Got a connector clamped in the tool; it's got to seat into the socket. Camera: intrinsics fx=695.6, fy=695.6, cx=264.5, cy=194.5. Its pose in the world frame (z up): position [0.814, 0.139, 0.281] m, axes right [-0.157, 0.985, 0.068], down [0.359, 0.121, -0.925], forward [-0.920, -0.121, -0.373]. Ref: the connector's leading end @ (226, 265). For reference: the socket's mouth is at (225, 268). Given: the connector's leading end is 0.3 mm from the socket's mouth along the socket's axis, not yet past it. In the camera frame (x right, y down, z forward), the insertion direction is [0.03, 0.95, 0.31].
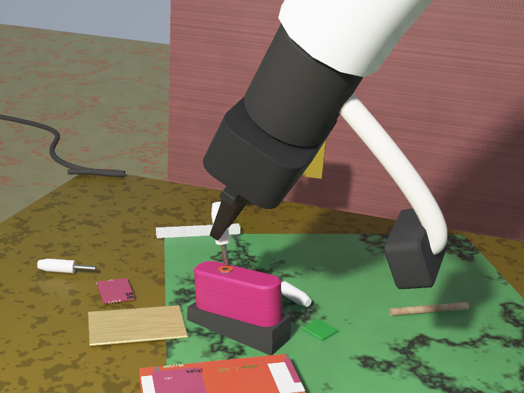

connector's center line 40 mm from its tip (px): (218, 212)
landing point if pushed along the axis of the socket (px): (226, 265)
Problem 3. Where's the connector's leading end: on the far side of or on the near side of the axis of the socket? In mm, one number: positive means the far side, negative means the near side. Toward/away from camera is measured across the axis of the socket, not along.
+5
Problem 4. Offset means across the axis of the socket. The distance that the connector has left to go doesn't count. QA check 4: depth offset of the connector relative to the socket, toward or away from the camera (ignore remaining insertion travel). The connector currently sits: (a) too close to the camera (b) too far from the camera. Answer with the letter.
b
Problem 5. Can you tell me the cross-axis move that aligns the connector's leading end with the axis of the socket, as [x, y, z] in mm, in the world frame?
[5.1, 0.5, 0.3]
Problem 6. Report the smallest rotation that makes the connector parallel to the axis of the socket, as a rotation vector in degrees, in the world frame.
[-6, 2, 0]
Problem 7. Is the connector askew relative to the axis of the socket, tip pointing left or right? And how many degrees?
right, 5 degrees
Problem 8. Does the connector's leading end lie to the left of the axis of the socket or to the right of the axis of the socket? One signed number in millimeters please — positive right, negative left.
+1
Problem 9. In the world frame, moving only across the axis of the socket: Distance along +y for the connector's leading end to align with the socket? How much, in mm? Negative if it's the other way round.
0
